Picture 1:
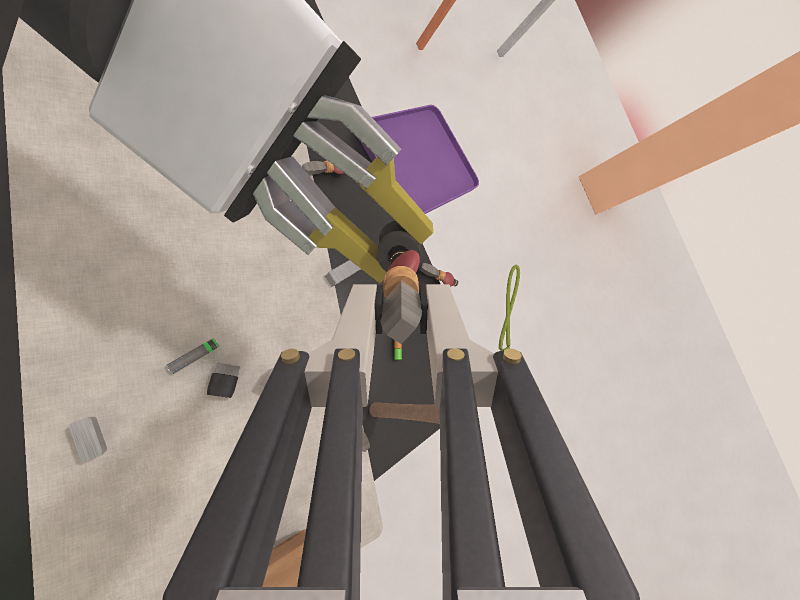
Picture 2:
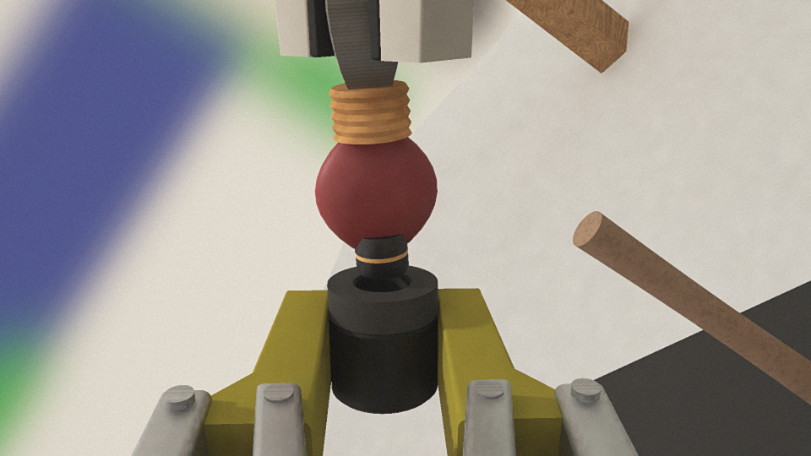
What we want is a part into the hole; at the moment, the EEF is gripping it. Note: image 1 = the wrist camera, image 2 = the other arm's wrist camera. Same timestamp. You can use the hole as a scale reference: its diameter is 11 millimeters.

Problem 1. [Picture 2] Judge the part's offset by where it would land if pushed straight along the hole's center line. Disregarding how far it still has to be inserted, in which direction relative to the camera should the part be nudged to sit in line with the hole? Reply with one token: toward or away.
toward
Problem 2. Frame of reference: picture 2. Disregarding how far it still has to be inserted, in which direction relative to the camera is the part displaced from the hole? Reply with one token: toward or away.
away
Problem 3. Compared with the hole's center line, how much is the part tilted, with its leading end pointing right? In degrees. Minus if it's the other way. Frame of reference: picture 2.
3.0
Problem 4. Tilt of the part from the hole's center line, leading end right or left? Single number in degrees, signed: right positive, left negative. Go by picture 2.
3.0
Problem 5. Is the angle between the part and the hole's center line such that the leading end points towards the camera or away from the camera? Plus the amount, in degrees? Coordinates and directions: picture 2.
3.7 degrees away
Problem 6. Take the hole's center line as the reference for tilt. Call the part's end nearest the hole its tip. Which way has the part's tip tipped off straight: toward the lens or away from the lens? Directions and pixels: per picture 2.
Away from the lens, by 3.7°.
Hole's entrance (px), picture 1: [398, 256]
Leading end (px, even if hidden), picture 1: [400, 259]
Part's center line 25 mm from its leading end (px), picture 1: [401, 279]
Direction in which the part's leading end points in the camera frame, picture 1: [0.00, -0.46, 0.89]
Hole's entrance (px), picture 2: [382, 281]
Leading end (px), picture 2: [383, 269]
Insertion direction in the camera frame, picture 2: [0.01, 0.96, 0.27]
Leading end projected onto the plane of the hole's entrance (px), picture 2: [383, 278]
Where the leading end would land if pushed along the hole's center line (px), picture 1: [400, 258]
